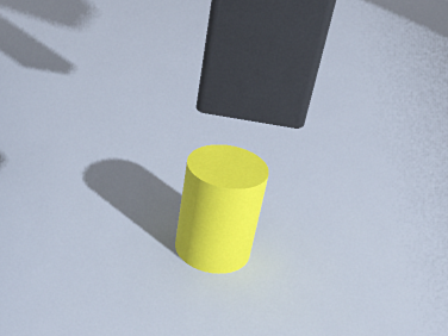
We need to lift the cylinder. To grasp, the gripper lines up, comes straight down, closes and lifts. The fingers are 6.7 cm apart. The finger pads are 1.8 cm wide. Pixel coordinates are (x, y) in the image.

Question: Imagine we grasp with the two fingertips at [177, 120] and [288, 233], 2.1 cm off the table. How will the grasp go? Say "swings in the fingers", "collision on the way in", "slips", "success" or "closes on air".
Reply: success
